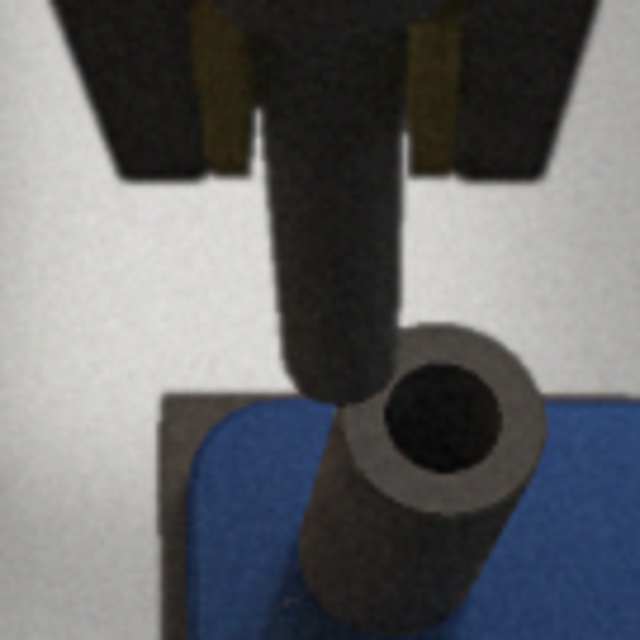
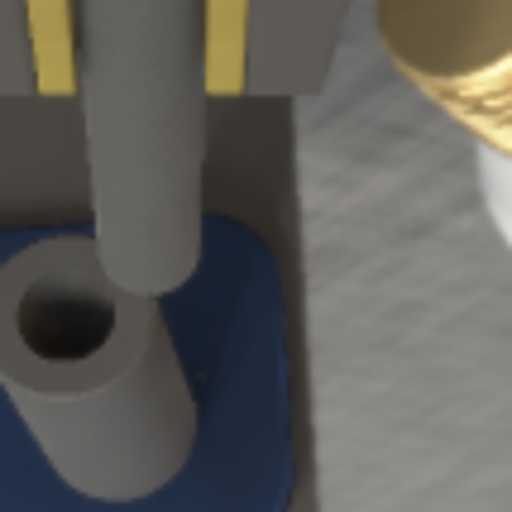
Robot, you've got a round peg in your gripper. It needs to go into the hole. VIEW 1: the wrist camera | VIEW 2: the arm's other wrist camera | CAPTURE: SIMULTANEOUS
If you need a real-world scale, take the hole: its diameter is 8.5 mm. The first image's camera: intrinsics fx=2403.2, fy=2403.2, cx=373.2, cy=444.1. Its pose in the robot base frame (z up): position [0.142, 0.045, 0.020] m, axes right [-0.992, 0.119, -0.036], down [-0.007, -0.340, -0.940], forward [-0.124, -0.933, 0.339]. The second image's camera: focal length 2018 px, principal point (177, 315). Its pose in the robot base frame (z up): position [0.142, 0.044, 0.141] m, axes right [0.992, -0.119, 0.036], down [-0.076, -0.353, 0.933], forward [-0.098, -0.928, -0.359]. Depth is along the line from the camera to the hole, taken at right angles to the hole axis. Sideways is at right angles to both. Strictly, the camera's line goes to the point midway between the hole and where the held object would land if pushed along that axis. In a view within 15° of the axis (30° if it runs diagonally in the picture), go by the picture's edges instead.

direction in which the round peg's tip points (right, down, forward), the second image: [0.00, 0.35, 0.94]
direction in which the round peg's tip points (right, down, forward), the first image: [0.00, 0.35, 0.94]
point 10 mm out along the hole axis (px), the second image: (44, 270)
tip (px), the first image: (340, 350)
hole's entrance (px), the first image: (443, 417)
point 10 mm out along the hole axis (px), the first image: (465, 365)
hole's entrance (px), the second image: (66, 315)
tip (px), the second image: (148, 247)
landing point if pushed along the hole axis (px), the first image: (321, 418)
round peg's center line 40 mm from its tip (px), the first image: (329, 43)
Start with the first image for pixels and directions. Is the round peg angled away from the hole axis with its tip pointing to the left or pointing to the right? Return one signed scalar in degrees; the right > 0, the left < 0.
+7
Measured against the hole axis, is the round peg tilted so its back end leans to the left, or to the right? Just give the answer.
left
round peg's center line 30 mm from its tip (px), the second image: (142, 70)
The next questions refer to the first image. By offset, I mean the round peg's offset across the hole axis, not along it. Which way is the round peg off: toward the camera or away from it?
Toward the camera, 3.1 mm.
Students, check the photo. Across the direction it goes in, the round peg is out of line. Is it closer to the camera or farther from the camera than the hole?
Closer
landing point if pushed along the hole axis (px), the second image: (168, 305)
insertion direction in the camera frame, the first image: [-0.12, 0.34, 0.93]
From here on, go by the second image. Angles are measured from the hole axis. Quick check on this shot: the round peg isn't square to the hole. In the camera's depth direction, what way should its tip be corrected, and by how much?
Toward the camera, 3°
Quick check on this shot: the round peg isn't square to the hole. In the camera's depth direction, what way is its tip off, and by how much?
Away from the camera, 3°
